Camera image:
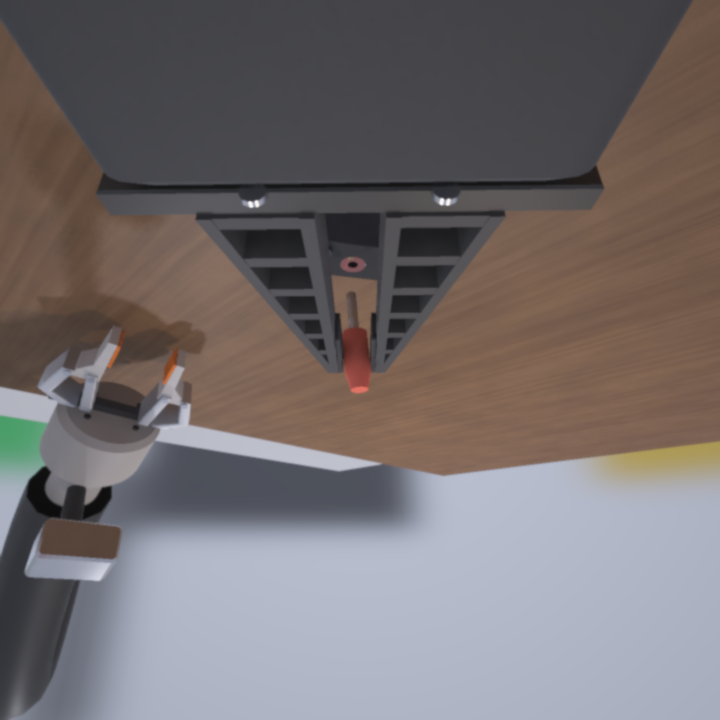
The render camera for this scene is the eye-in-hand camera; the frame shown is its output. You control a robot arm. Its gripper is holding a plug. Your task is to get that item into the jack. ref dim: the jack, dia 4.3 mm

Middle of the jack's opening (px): (352, 264)
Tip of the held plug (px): (350, 293)
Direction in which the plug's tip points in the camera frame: [-0.08, -0.91, 0.40]
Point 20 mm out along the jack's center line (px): (352, 307)
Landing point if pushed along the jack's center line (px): (351, 267)

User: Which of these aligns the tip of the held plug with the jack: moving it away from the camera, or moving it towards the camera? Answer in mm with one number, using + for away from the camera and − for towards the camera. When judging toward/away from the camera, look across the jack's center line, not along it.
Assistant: -1.9
